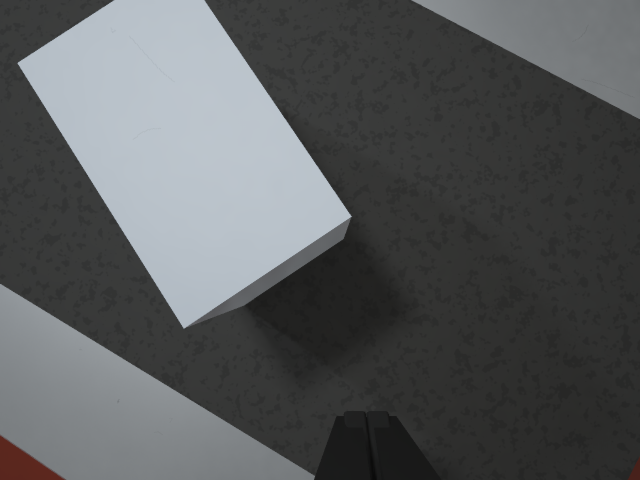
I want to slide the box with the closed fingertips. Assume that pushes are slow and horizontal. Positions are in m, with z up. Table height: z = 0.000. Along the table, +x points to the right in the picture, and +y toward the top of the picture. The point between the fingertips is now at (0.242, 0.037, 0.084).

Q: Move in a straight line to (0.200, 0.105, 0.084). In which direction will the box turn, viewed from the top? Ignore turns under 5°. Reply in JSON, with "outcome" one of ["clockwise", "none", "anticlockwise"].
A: {"outcome": "none"}

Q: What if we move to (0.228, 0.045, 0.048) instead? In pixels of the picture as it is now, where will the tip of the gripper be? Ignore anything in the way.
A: (324, 370)

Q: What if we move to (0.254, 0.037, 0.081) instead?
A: (405, 420)

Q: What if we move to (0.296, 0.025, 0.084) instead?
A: (543, 464)

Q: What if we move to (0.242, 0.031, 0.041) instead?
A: (357, 400)

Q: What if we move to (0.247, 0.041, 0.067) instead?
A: (376, 392)

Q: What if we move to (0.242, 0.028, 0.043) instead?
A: (357, 408)

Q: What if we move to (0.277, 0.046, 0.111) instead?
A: (520, 424)

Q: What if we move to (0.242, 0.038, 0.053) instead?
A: (359, 391)
